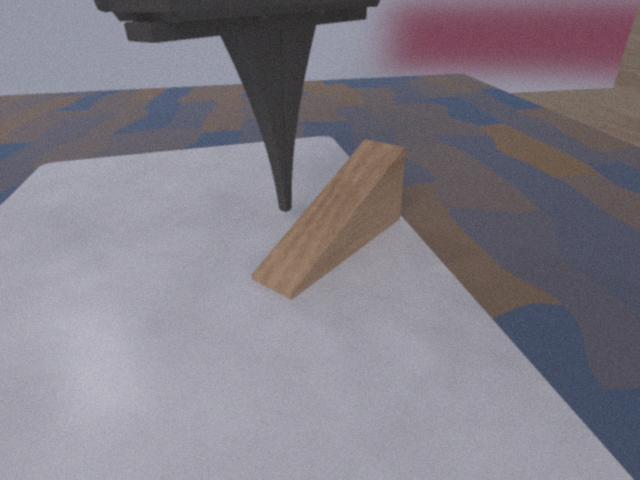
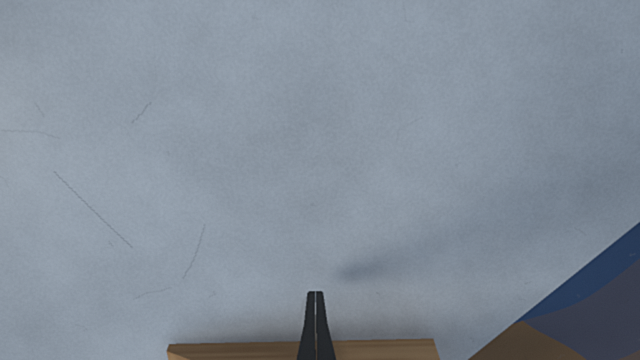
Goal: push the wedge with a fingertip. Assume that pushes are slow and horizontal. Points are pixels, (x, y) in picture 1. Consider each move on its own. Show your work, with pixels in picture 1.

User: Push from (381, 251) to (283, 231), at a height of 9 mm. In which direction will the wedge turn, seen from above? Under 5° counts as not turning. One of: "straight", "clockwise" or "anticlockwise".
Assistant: Center of mass: (349, 211)
Looking along the push, its line passes 22 mm left of the center of mass.
Pushing on the left turns it clockwise.
Answer: clockwise

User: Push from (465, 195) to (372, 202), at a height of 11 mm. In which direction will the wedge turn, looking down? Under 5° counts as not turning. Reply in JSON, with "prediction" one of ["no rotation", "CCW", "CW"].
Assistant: Center of mass: (349, 211)
Looking along the push, its line passes 14 mm right of the center of mass.
Pushing on the right turns it counterclockwise.
Answer: {"prediction": "CCW"}
